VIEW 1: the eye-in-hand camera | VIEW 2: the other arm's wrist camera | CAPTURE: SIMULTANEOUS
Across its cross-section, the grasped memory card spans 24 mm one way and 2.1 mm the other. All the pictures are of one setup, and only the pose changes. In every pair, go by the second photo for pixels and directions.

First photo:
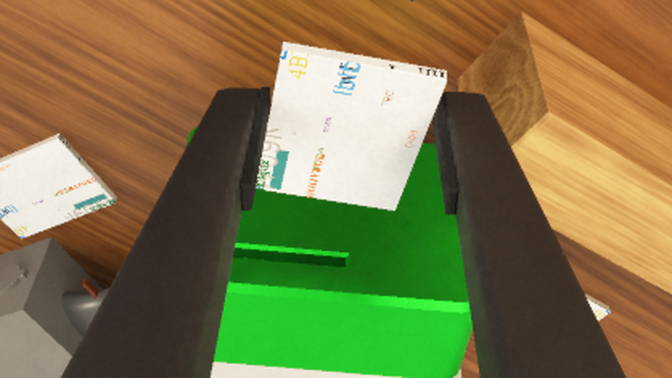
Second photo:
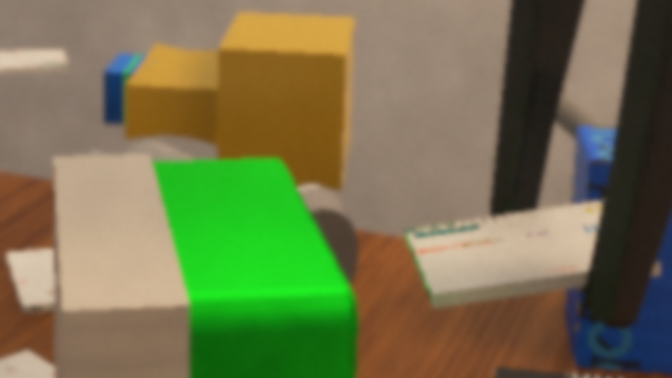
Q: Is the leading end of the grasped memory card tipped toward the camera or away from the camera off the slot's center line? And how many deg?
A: Away, 9 degrees

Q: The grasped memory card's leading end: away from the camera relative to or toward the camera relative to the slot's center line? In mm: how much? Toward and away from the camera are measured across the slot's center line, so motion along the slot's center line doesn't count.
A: Toward, 6.6 mm

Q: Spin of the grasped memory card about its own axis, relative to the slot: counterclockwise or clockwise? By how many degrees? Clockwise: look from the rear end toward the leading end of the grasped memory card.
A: 0 degrees

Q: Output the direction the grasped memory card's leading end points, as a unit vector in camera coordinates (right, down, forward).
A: [-0.99, 0.14, -0.03]

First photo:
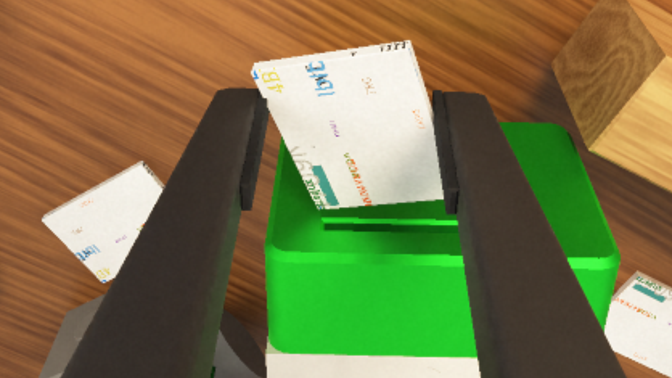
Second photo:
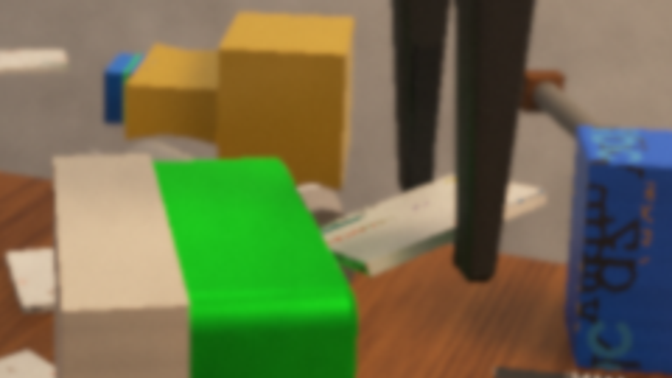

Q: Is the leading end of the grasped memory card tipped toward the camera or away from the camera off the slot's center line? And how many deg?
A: Toward, 12 degrees

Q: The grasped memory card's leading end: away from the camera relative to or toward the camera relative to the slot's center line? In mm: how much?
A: Away, 2.1 mm

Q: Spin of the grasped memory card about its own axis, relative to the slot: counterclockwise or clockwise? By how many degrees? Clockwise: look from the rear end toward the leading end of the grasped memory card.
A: Clockwise, 10 degrees

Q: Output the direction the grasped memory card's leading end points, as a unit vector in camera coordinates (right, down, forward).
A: [-0.88, 0.27, -0.39]

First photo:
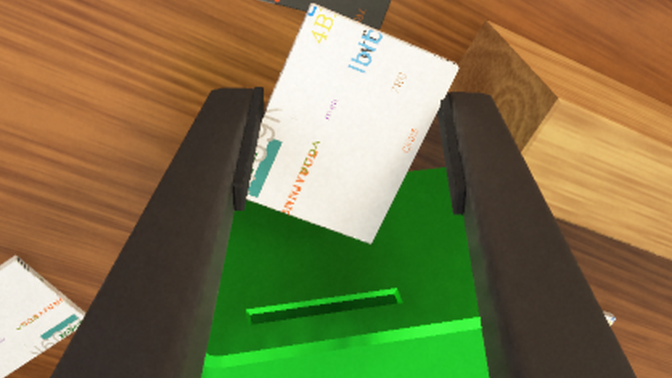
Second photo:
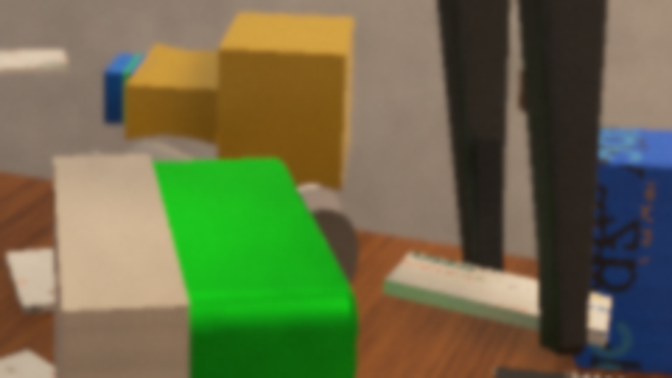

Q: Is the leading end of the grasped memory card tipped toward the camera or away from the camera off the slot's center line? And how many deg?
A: Away, 21 degrees

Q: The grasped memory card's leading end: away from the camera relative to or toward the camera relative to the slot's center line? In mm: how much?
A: Away, 4.4 mm

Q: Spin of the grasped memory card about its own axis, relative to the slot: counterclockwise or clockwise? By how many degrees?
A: Clockwise, 10 degrees

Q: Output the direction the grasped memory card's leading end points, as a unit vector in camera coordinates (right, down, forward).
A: [-0.95, -0.17, 0.26]

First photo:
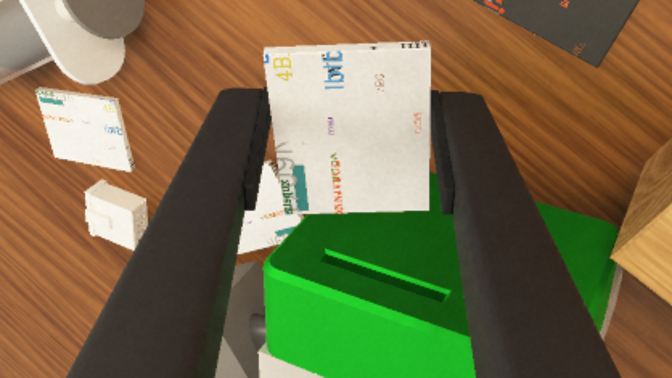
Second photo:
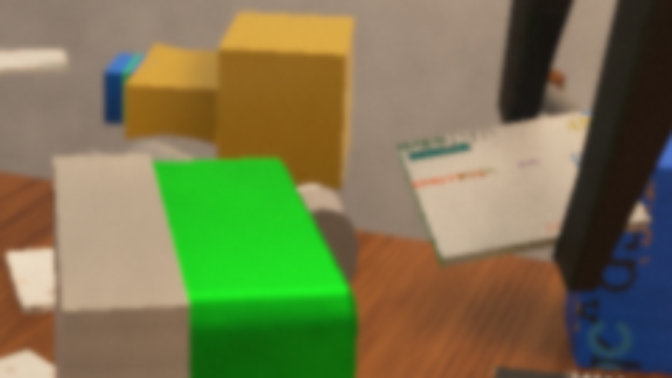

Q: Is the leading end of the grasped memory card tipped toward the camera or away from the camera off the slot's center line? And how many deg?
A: Away, 3 degrees

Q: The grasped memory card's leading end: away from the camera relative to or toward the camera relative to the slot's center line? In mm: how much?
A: 0.0 mm

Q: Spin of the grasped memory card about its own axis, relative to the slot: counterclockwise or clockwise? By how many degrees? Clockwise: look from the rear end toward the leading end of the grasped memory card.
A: Counterclockwise, 26 degrees

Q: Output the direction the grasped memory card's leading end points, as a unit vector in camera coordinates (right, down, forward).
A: [-0.98, 0.16, -0.12]
